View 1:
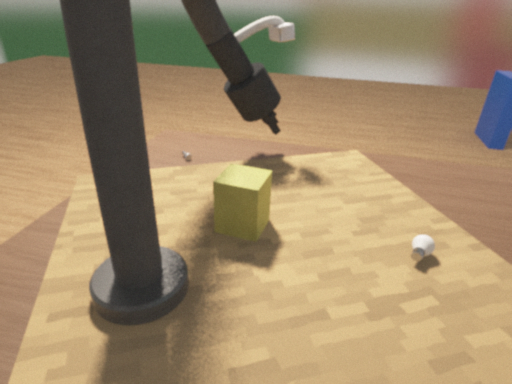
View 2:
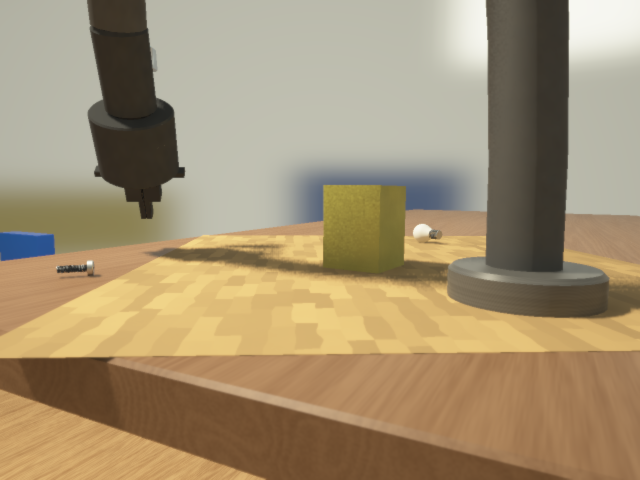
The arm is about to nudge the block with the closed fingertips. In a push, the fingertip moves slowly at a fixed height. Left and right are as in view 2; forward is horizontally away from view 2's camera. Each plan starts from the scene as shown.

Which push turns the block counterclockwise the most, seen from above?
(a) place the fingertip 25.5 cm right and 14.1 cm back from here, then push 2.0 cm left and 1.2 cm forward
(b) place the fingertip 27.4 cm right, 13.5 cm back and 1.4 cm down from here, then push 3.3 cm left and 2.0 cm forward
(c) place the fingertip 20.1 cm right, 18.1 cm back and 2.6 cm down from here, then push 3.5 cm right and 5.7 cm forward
(c)

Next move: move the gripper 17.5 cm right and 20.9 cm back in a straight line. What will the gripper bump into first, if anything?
Nothing

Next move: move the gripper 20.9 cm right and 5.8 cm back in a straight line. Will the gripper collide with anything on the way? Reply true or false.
true
